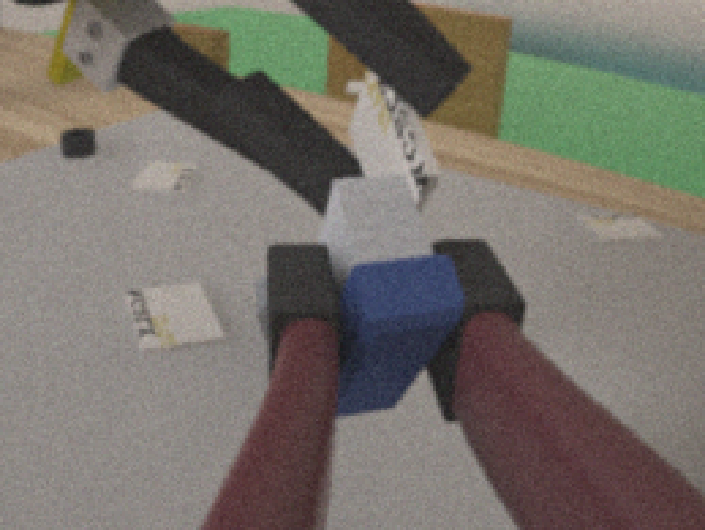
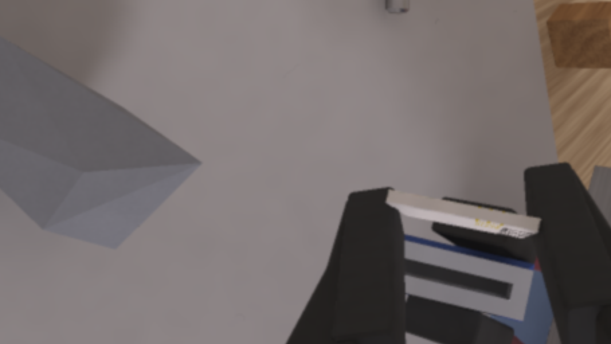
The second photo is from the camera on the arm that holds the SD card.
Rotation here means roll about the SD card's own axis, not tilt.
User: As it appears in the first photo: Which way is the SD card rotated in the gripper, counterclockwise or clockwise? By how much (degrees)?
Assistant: counterclockwise, 19°
